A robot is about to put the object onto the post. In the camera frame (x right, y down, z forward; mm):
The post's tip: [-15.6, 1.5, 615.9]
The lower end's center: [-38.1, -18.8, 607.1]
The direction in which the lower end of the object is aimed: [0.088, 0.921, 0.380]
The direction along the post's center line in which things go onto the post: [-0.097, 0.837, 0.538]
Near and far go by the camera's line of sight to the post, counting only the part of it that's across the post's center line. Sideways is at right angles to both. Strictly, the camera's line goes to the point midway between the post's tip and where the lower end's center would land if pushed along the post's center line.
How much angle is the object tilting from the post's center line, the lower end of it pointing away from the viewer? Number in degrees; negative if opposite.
-10.3
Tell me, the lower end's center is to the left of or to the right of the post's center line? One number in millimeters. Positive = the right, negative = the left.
-24.5
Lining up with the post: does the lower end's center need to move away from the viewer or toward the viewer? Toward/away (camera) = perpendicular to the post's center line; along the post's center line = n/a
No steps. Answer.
Toward
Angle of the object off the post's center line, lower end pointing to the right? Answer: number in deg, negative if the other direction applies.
10.6
